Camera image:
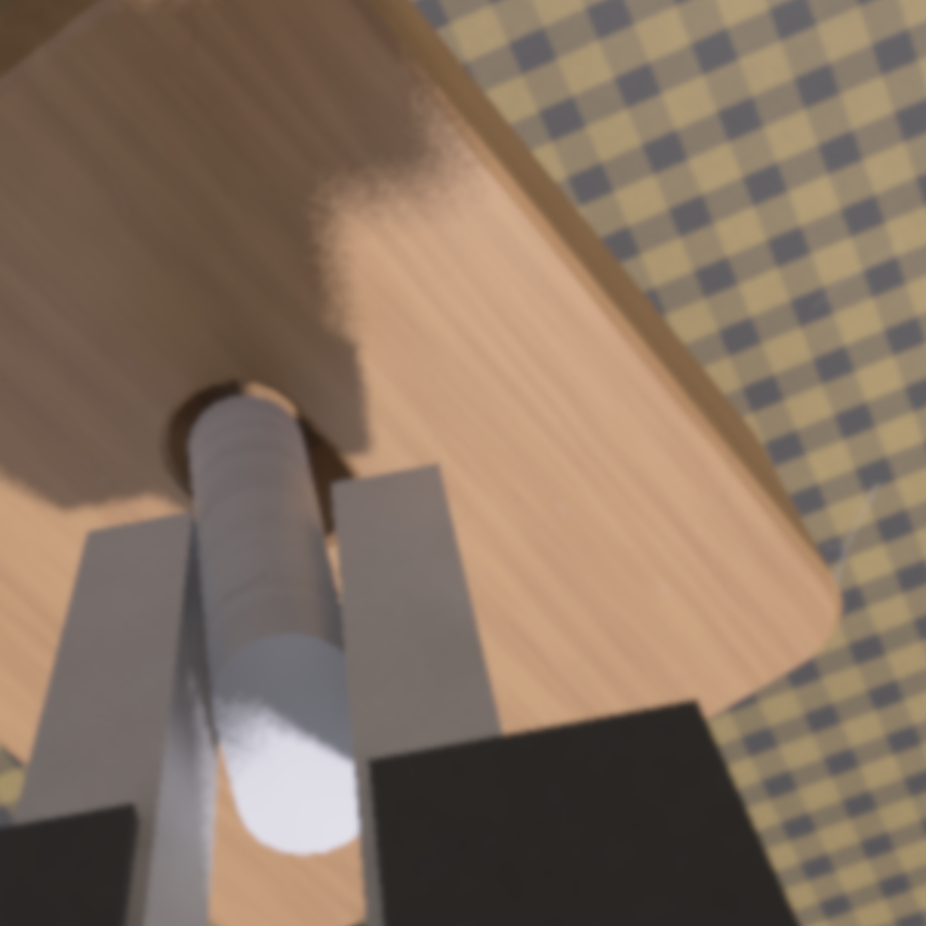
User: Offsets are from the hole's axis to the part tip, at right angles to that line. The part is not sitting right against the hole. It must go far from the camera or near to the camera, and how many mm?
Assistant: Far from the camera, by 1.2 mm.
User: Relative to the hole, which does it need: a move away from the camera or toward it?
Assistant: away
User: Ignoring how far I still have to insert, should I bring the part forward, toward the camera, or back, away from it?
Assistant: I should bring it back.
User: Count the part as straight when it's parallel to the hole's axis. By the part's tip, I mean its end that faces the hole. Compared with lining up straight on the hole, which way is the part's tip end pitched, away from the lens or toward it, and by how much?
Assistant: Away from the lens, 7.8°
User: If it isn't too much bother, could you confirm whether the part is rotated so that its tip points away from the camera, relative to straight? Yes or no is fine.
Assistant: Yes
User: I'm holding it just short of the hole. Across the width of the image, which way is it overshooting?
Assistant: To the left.
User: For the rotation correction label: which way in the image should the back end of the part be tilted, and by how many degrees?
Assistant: Left, 3.2°
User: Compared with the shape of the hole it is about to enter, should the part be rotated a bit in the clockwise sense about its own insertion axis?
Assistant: No
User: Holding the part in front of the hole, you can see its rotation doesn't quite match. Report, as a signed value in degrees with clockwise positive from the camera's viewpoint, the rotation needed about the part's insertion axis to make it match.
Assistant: -26.7 degrees
